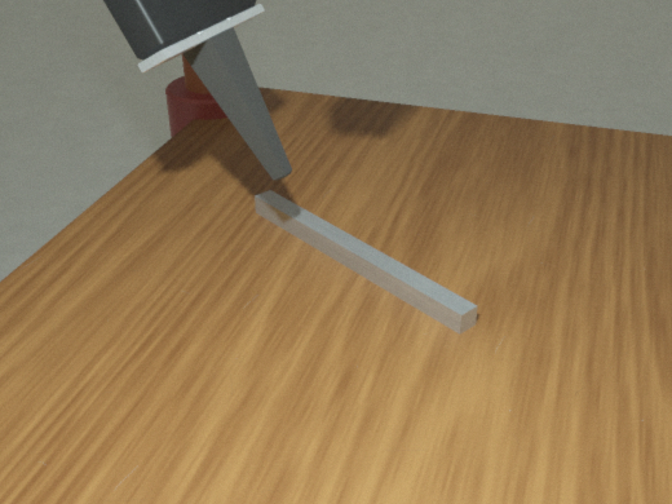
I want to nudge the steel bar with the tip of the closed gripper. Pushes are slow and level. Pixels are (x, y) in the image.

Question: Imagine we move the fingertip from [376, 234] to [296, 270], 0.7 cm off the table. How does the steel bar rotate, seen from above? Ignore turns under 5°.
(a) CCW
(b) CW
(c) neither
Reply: a
